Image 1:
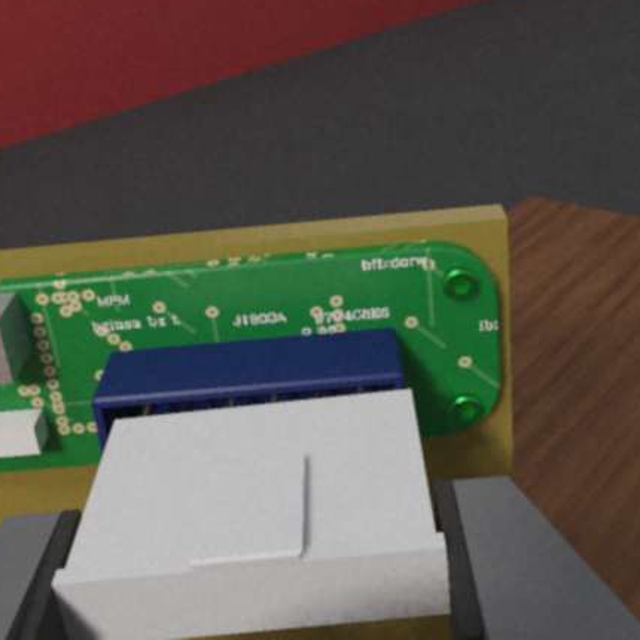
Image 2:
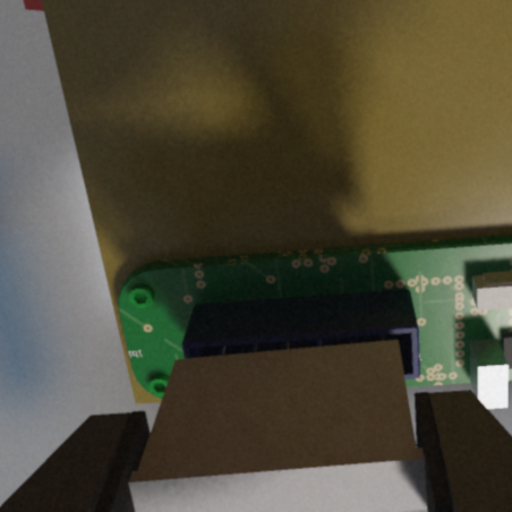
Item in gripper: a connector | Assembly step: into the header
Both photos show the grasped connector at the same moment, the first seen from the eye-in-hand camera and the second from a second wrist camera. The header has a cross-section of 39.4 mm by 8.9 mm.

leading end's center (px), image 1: [266, 429]
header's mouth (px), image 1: [250, 423]
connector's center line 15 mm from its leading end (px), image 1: [260, 510]
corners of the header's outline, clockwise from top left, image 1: [100, 408], [394, 383], [399, 438], [112, 462]
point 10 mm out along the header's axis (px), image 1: [245, 472]
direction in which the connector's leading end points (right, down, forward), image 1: [0.00, -0.38, 0.92]
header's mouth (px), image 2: [302, 361]
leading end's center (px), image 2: [289, 368]
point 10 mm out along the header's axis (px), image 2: [300, 399]
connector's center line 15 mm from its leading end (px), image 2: [284, 429]
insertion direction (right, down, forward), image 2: [0.00, -0.37, 0.93]
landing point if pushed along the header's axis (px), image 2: [289, 362]
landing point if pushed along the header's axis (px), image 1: [267, 421]
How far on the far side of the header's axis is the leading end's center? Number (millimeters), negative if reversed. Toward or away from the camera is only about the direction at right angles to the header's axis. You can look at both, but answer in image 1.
-0.5
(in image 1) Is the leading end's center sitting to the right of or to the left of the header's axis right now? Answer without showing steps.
right
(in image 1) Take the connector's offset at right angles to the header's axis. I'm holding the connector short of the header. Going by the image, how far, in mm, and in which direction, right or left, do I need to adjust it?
2.2 mm, left
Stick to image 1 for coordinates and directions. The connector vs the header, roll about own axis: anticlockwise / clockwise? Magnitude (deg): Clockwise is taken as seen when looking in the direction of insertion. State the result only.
1 degree anticlockwise
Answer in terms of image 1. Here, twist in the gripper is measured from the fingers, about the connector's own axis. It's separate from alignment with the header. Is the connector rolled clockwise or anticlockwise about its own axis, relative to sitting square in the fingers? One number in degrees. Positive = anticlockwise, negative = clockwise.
1
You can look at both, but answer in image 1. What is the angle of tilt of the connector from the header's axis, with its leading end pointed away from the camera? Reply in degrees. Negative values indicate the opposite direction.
-1
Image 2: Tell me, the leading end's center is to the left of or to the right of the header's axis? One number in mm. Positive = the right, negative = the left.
-2.2
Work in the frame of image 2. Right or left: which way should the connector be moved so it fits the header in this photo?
right
